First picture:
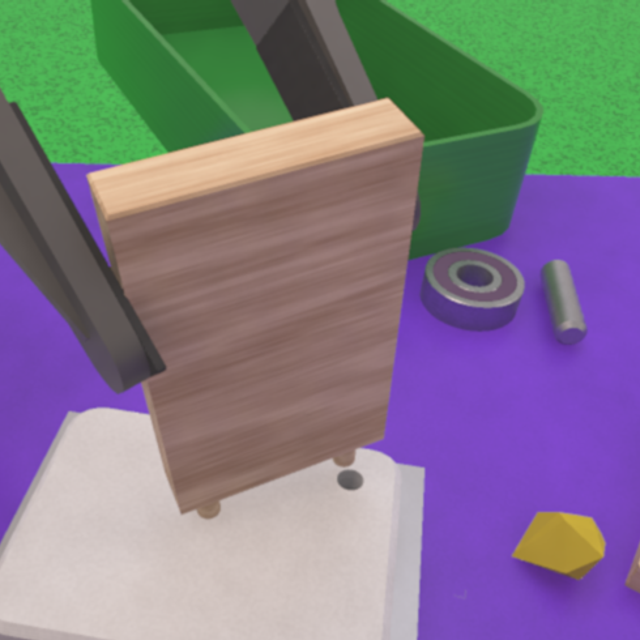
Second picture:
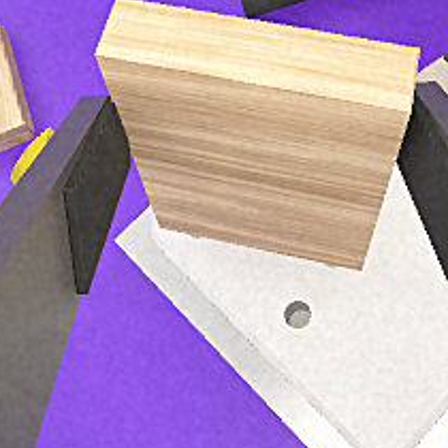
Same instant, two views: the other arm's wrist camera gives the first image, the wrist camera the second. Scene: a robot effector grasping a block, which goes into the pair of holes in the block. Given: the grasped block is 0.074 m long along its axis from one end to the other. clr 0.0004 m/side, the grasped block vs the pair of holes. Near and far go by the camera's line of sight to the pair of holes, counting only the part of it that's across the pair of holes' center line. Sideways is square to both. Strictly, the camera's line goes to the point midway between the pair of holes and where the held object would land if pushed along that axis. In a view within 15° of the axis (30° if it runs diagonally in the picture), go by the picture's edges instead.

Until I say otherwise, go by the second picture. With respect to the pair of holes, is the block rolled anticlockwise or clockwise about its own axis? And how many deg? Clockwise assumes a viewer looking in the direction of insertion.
Anticlockwise, 33 deg

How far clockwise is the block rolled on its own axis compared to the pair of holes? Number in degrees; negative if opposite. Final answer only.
-33

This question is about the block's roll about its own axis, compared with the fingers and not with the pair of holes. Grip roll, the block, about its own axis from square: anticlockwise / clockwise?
Clockwise

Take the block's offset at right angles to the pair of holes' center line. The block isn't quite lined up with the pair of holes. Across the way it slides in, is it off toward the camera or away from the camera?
away

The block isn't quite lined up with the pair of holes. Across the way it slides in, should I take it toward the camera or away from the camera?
toward
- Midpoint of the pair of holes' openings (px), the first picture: [280, 468]
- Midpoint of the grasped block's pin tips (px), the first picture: [277, 484]
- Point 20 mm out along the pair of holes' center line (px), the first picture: [285, 398]
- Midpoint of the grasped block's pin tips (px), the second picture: [264, 243]
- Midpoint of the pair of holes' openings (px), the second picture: [248, 266]
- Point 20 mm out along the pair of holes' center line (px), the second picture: [231, 238]
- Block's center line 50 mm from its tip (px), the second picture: [259, 135]
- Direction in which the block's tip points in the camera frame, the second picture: [0.04, 0.50, 0.87]
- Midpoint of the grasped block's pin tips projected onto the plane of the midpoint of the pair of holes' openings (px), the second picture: [265, 245]
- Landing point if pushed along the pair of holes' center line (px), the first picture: [277, 490]
